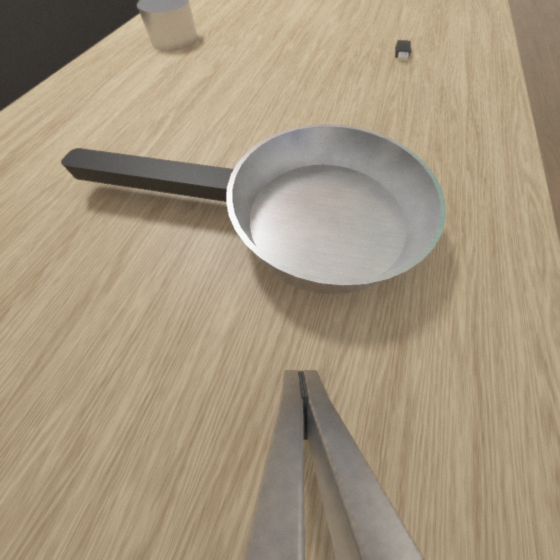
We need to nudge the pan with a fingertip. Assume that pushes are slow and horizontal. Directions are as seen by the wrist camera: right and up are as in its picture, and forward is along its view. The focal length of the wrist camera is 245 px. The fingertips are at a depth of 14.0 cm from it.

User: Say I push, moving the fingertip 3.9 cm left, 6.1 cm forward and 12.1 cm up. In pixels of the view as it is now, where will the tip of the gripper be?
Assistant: [246, 208]

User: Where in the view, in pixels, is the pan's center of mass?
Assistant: [313, 209]

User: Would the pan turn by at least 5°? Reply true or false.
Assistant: true

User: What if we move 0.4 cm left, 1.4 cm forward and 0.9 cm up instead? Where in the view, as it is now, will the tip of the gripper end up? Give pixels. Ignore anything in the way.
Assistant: [292, 363]

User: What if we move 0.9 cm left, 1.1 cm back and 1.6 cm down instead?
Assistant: [284, 427]
